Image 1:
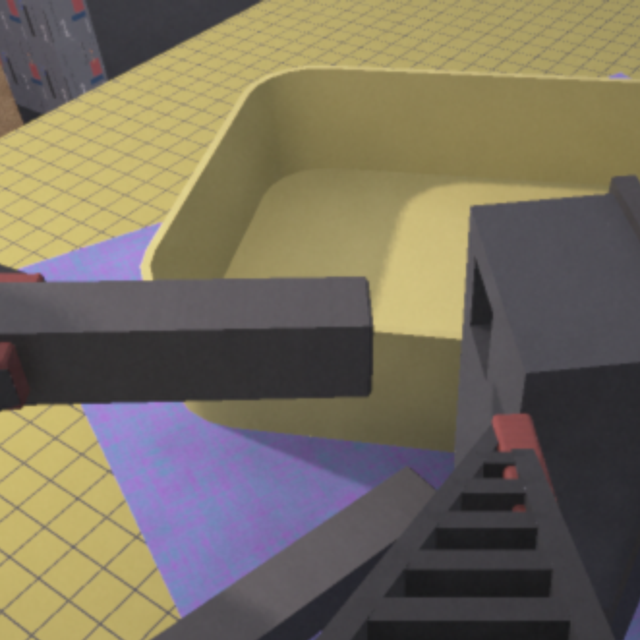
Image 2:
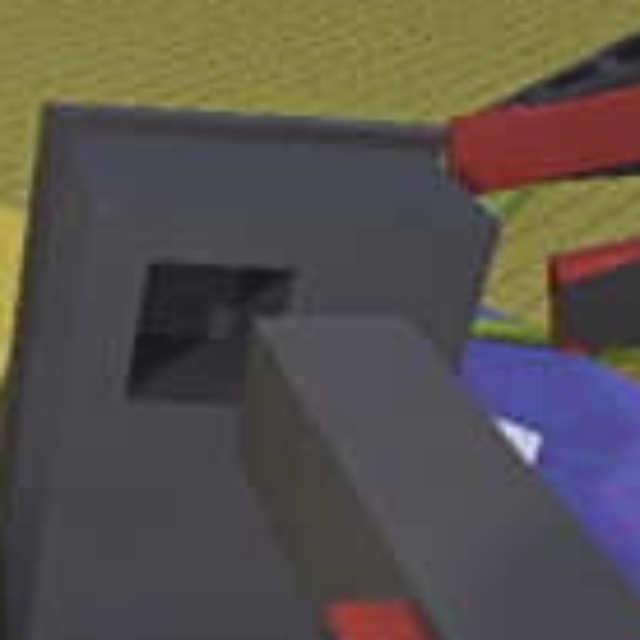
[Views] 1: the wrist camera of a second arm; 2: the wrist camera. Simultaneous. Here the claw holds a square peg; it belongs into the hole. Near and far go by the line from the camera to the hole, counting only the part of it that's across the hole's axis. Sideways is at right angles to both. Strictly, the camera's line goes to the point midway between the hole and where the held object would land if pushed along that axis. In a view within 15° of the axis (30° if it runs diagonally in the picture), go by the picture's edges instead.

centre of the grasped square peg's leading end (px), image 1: (370, 336)
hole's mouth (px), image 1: (480, 319)
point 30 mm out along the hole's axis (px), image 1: (317, 335)
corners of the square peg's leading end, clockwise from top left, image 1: (368, 281), (373, 327), (372, 391), (367, 344)
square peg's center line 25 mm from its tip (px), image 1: (225, 339)
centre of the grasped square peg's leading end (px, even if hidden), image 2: (317, 385)
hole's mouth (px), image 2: (208, 336)
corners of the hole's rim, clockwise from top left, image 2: (148, 261), (296, 269), (265, 406), (124, 399)
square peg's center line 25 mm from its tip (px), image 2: (382, 488)
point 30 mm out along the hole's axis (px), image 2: (271, 458)
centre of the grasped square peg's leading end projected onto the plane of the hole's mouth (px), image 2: (269, 306)
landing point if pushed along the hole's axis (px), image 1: (488, 325)
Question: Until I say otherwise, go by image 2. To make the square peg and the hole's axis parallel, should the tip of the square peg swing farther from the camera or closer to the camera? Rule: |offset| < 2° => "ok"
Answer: closer
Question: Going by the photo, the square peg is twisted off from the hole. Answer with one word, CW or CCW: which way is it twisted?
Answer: CCW
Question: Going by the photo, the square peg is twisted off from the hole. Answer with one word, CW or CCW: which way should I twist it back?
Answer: CW
